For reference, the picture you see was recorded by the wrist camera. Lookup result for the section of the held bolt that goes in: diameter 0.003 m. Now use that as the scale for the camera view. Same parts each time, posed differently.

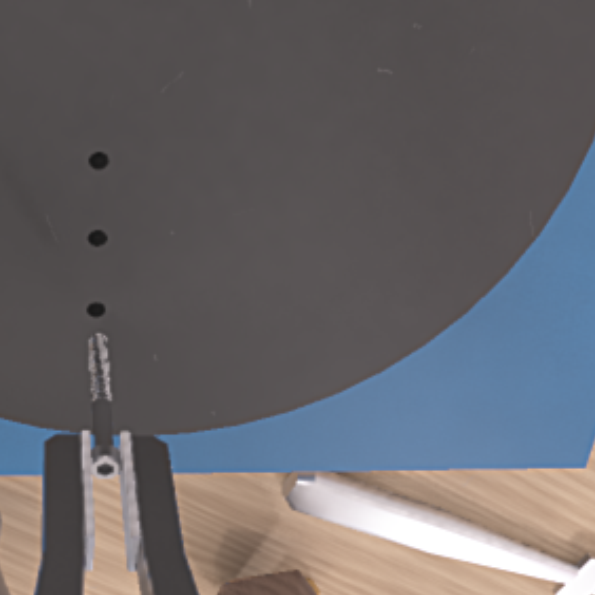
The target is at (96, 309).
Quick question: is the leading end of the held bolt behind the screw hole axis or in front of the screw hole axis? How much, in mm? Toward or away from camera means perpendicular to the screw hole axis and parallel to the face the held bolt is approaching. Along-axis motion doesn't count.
0 mm
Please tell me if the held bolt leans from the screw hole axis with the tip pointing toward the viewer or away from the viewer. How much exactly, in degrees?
Toward, 2.8°
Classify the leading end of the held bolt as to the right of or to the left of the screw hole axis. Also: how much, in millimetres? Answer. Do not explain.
0 mm
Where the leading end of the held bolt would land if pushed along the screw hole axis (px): (95, 309)

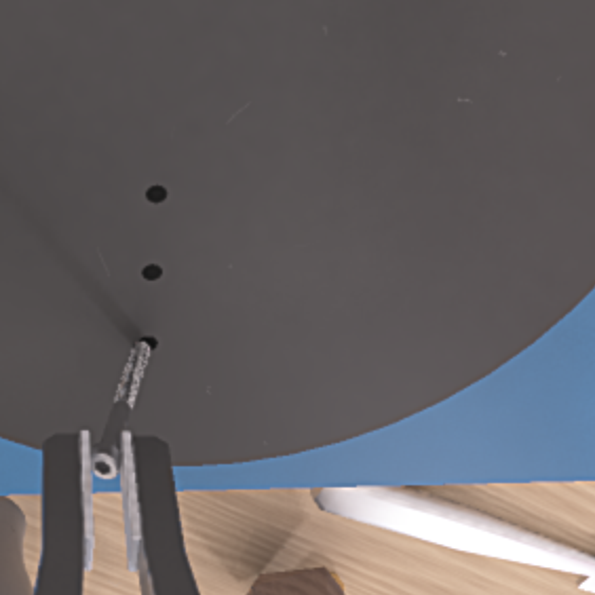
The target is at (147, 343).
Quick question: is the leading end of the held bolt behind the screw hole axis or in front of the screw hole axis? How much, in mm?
0 mm
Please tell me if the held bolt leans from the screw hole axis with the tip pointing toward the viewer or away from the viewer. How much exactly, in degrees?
Away, 5.4°
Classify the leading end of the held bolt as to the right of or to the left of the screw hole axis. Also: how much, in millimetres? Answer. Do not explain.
Left, 1 mm
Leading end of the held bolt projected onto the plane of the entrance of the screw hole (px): (141, 345)

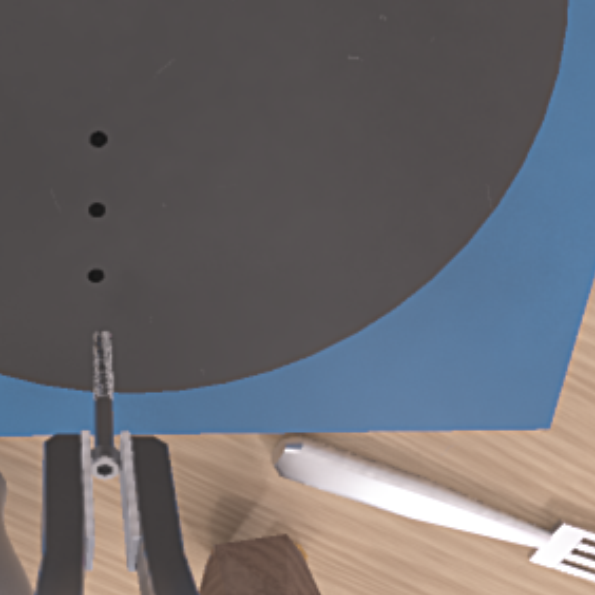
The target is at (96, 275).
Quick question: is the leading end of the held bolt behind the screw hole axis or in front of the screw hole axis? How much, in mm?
In front, 5 mm
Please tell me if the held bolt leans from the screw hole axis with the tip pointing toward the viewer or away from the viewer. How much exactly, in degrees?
Toward, 4.4°
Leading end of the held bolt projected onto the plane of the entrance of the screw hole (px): (95, 255)

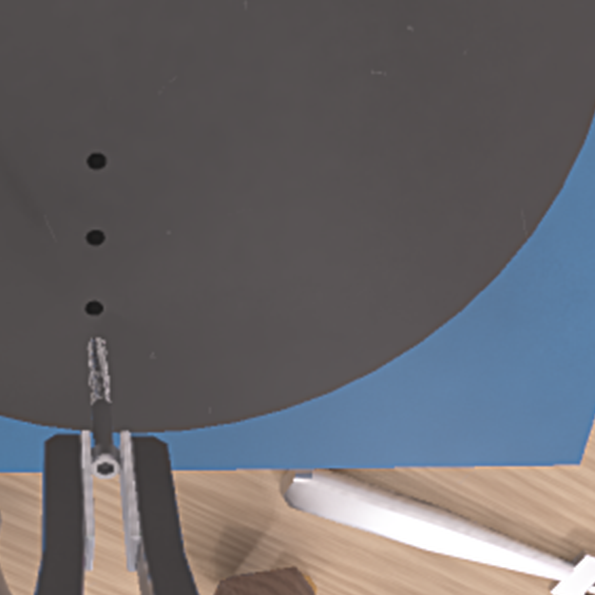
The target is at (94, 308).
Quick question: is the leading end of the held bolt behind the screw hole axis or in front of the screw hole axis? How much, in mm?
0 mm
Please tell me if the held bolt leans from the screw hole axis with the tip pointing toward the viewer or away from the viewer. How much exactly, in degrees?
0.0°
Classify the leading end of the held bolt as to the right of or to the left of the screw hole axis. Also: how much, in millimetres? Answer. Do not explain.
0 mm
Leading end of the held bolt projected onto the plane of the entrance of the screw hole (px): (94, 308)

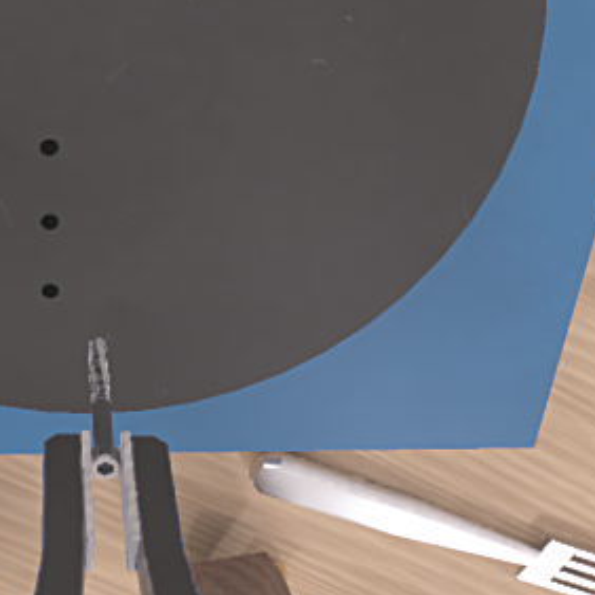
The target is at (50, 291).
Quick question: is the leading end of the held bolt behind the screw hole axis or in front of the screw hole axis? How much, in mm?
0 mm
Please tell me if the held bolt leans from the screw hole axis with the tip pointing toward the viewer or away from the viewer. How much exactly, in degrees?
Toward, 0.4°
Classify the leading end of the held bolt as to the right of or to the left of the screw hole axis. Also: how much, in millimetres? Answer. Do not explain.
Right, 8 mm
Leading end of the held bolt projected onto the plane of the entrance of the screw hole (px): (92, 288)

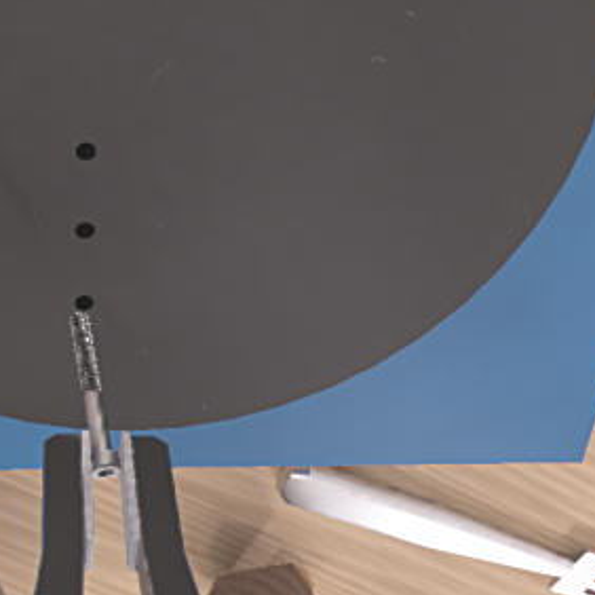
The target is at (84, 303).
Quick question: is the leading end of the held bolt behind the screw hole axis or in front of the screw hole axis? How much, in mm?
In front, 3 mm
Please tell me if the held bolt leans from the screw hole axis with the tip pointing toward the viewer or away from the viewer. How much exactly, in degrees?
Toward, 19.2°
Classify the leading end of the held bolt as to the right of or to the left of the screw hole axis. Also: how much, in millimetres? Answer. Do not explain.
Left, 1 mm
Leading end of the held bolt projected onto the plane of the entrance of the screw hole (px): (77, 287)

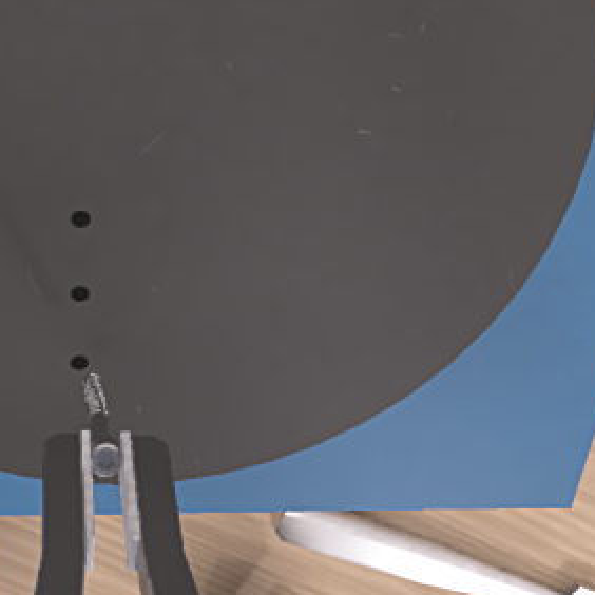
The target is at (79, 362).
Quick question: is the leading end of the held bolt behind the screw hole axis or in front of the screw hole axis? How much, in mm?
In front, 1 mm
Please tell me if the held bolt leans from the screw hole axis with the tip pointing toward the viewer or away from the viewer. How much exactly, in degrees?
Away, 19.4°
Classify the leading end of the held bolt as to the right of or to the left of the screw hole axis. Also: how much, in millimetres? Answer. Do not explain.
Right, 2 mm
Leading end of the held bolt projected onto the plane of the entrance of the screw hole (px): (90, 357)
